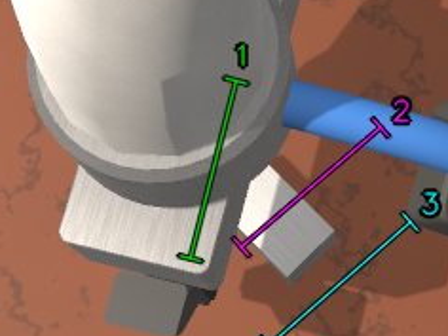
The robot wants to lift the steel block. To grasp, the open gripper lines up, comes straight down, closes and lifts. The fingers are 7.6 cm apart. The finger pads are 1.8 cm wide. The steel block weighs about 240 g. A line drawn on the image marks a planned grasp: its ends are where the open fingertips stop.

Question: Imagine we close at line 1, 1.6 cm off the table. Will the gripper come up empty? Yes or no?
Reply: Yes
